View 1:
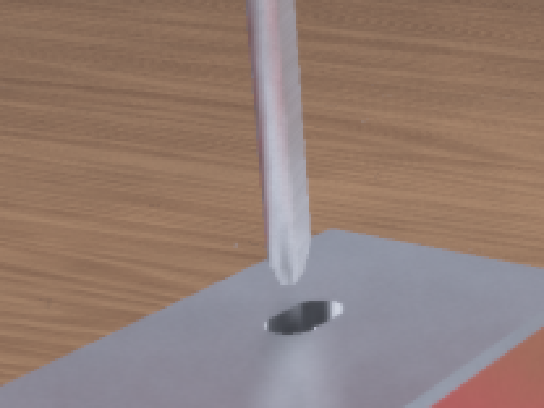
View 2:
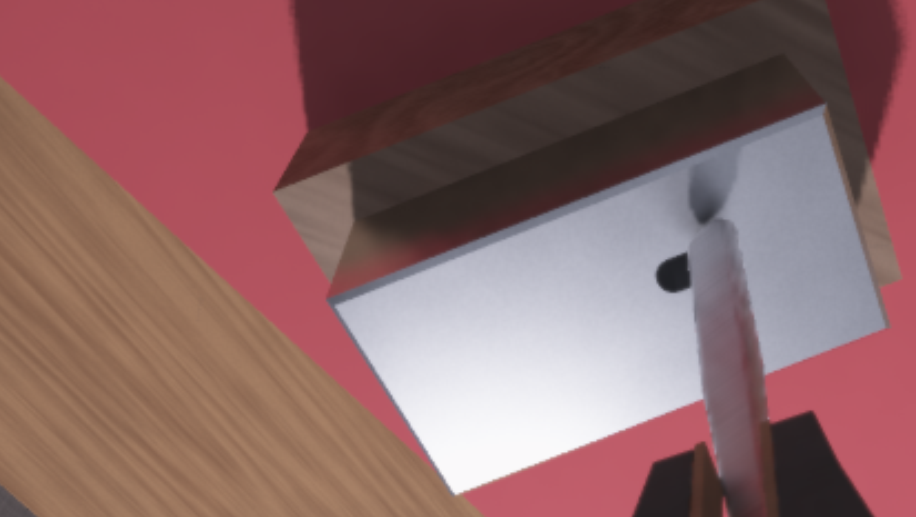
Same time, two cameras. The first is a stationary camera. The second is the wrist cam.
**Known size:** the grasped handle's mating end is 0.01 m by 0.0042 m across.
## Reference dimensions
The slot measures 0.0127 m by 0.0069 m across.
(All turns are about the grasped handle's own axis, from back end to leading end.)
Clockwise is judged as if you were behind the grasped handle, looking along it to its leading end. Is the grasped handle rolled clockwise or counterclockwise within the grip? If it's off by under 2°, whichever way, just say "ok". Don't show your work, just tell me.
Counterclockwise
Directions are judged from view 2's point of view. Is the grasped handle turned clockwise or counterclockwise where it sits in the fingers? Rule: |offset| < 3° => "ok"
Counterclockwise
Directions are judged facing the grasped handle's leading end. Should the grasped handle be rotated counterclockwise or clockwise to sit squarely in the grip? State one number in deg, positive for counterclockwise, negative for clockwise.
20
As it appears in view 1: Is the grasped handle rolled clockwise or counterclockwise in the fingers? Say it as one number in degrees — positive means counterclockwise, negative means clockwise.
20
